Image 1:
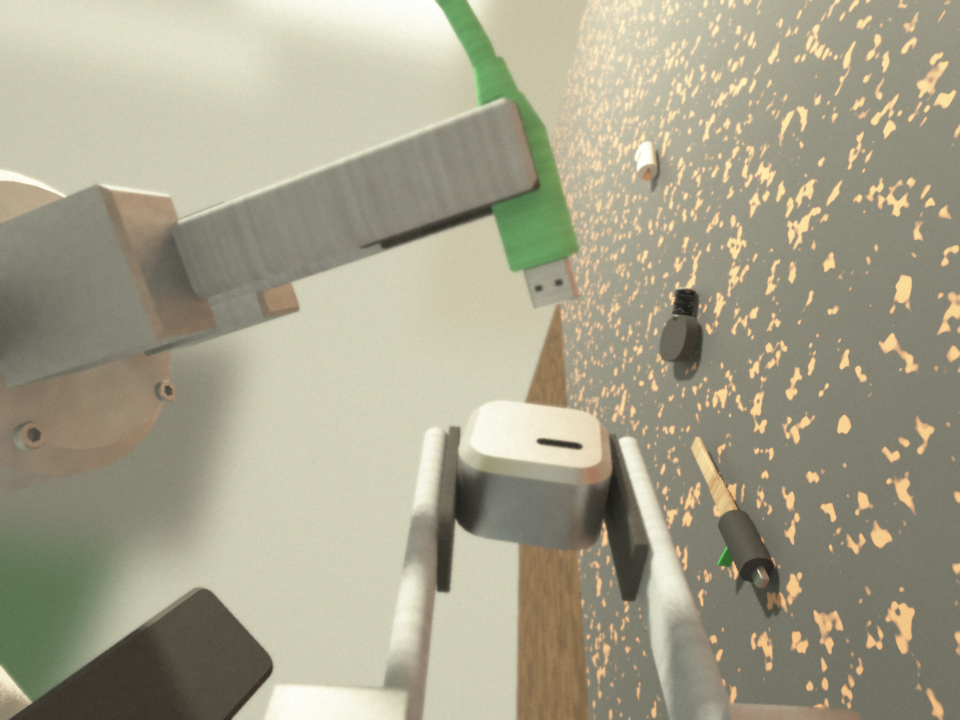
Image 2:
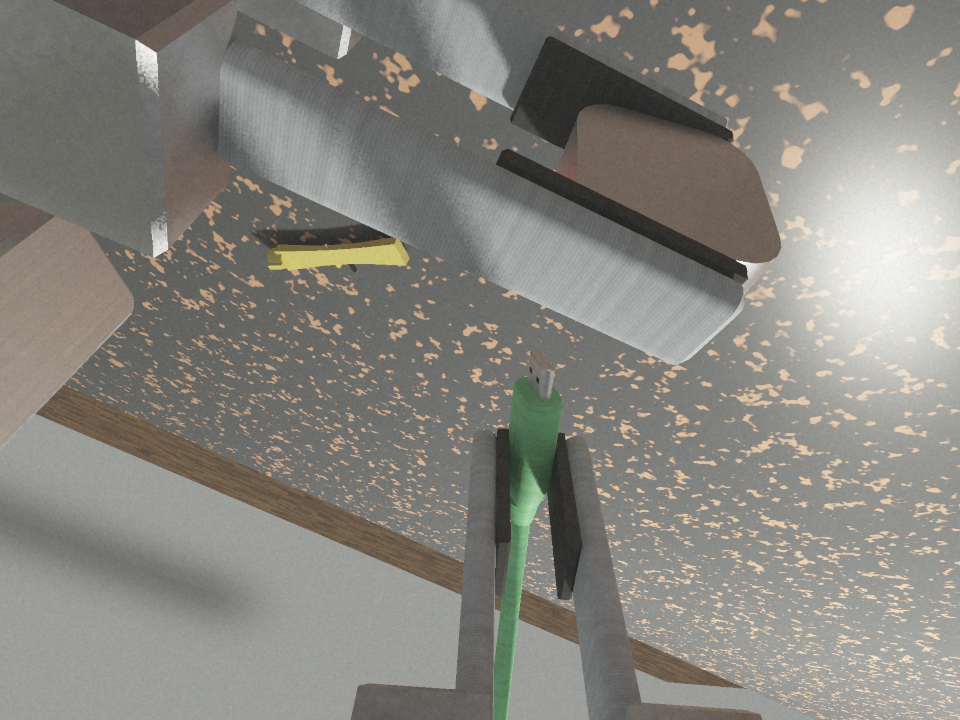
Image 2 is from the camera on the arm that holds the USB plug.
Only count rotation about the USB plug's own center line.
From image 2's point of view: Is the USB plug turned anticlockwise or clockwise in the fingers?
Anticlockwise
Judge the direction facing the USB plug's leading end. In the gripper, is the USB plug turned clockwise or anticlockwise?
Anticlockwise
